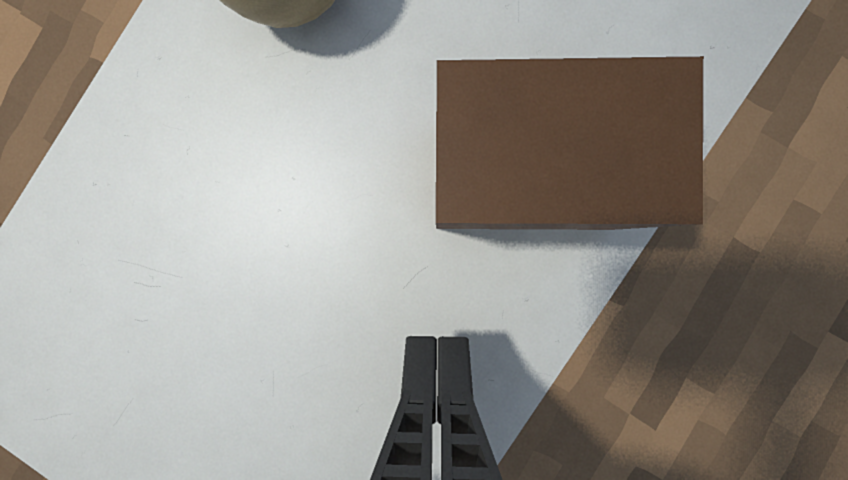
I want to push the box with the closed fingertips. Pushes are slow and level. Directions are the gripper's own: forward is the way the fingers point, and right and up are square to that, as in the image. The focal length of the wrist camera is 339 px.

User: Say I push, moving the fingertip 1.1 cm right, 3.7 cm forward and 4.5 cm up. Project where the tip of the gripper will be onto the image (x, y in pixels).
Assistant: [472, 170]

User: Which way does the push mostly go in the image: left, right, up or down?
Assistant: up

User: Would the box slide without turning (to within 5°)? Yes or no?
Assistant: No
